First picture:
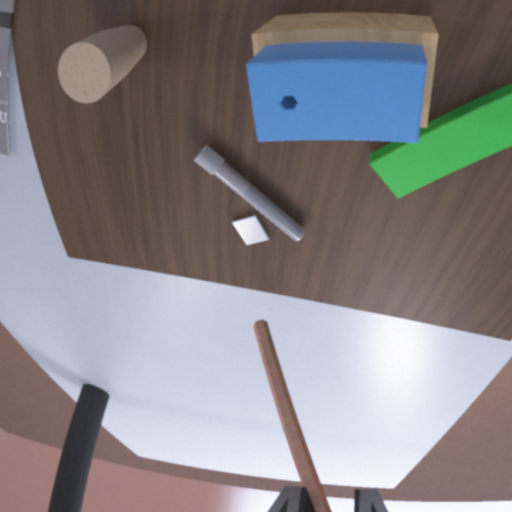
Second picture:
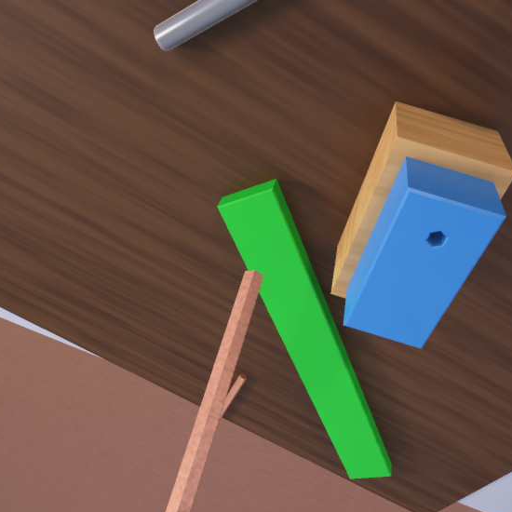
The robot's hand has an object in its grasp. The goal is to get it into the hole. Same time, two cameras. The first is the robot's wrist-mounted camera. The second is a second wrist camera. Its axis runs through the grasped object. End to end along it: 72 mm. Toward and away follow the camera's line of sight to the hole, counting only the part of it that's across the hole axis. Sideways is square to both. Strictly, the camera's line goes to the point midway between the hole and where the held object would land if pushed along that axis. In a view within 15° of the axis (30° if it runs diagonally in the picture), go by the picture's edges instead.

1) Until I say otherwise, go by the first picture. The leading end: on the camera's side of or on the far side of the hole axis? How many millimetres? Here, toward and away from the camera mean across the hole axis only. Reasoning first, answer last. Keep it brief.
The first picture: leading end at (260,323), hole at (288,103)
The second picture: leading end at (254,275), hole at (436,239)
Let g be the gap along the axis, d the offset away from the first picture's camera, and s the offset to the right in the first picture
s ≈ 13.7 mm
In the first picture it looks 56.8 mm out along the axis: 0.43 g + 0.89 d - 0.12 s = 56.8
In the second picture it looks -0.1 mm out along the axis: 0.5 g - 0.72 d + 0.47 s = -0.1
Solving: g = 48.1 mm, d = 42.5 mm
Final answer: Far side, 42.5 mm
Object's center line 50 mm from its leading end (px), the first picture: (314,491)
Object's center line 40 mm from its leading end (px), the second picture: (191,469)
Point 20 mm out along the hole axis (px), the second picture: (442,280)
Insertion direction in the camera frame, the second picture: [0.21, -0.64, 0.74]
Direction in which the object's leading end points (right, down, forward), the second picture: [0.27, -0.87, 0.40]
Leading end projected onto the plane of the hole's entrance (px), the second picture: (287,178)
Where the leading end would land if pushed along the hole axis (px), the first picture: (288,216)
